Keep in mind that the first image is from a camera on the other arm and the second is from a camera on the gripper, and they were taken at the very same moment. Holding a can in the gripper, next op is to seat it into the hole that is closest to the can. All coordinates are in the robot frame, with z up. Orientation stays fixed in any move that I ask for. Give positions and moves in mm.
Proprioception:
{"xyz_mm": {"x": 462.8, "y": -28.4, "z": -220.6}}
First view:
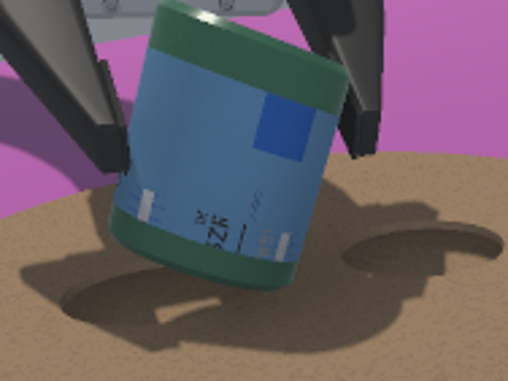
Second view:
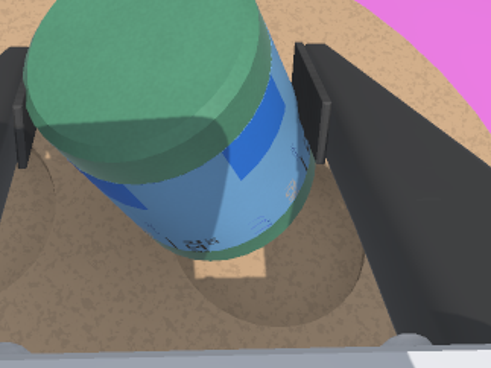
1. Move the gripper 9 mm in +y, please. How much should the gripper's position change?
{"x": 0.0, "y": 9.0, "z": 0.0}
